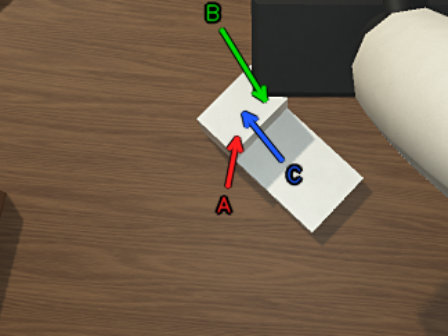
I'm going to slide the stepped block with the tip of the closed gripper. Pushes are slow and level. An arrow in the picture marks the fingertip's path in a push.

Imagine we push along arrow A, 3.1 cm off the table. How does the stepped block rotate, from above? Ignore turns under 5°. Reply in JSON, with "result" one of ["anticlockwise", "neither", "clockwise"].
{"result": "clockwise"}
